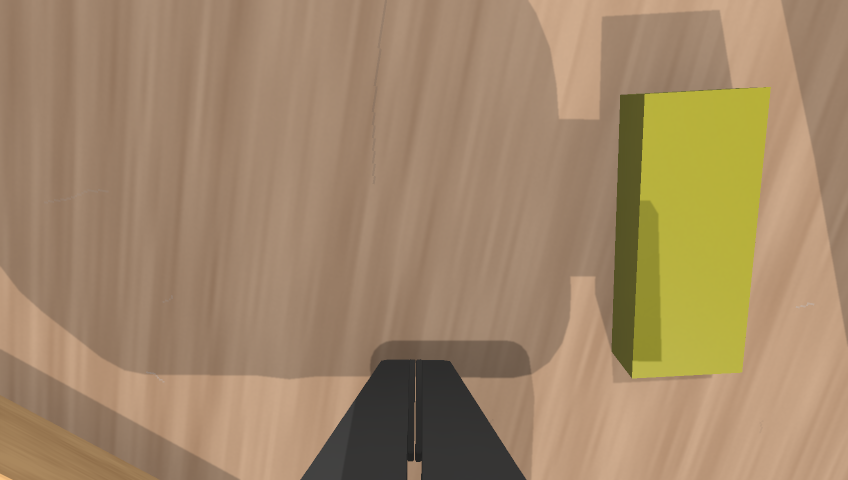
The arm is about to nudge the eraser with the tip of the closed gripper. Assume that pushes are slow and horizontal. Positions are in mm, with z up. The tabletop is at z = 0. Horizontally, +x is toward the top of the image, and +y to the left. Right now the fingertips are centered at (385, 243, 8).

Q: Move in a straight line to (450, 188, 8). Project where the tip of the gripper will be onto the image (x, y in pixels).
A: (717, 39)

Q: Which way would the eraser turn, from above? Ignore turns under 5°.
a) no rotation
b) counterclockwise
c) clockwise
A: c
